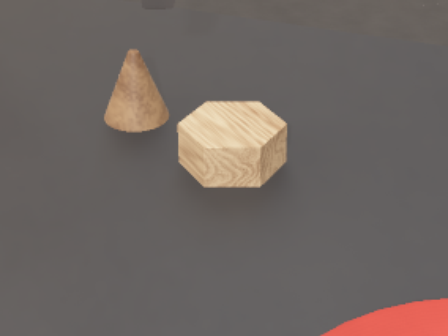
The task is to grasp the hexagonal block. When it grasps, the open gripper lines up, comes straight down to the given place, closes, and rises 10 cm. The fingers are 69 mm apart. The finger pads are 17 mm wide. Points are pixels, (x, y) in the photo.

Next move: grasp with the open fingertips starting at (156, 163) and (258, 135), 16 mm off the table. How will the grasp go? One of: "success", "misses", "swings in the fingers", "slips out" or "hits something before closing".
hits something before closing
